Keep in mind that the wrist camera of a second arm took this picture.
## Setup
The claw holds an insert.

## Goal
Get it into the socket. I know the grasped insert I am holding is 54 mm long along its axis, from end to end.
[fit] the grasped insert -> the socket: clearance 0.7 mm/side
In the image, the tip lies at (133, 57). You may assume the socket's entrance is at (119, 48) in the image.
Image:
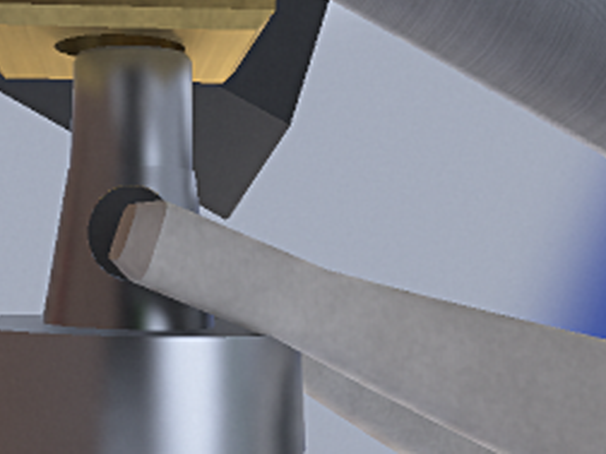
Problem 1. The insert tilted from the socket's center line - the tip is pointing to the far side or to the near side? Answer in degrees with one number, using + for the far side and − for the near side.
0
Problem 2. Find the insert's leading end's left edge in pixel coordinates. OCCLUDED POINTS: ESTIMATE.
(77, 55)
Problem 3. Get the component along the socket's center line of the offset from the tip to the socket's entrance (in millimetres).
0.8 mm
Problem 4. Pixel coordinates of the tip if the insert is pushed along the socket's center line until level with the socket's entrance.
(133, 49)
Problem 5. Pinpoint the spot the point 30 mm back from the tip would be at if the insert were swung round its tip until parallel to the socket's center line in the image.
(127, 379)
